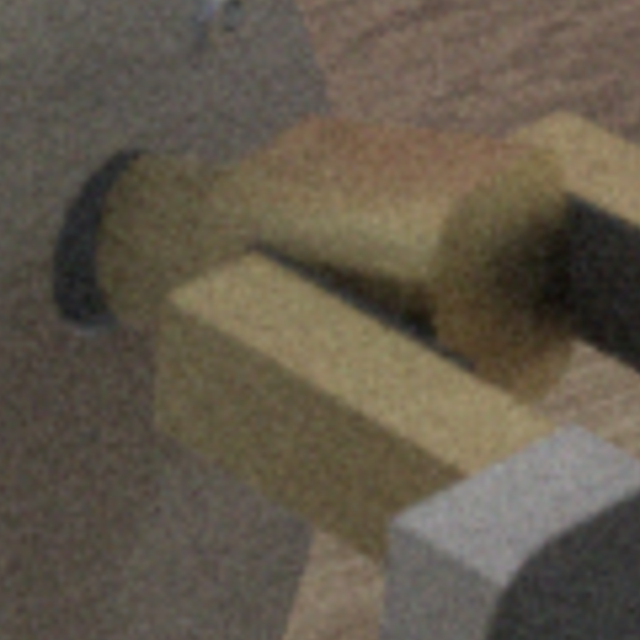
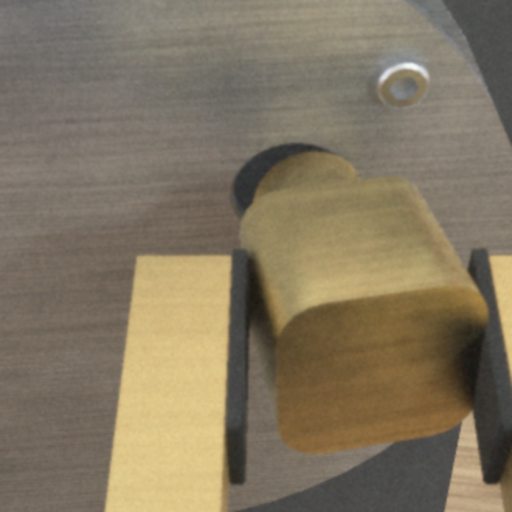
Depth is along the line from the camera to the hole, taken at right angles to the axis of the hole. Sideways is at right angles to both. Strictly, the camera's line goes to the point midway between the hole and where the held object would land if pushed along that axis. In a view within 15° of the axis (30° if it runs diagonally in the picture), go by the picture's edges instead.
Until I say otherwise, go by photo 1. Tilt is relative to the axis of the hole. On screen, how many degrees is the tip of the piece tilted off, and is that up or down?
10°, down
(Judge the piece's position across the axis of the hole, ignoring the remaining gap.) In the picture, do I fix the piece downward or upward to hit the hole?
Fix it downward in the picture.
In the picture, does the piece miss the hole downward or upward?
It misses upward in the picture.
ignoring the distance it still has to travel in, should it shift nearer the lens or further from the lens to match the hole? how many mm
nearer the lens, 1.6 mm
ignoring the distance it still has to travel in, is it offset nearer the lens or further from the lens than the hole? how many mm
further from the lens, 1.6 mm
